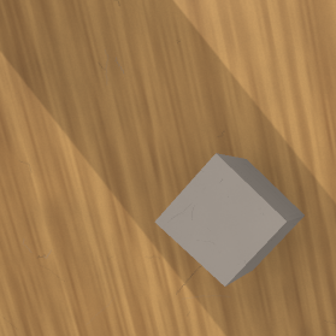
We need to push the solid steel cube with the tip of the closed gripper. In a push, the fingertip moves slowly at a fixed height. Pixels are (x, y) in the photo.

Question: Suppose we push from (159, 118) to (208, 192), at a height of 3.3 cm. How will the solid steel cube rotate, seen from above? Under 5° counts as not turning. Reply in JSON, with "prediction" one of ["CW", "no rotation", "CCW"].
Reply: {"prediction": "no rotation"}
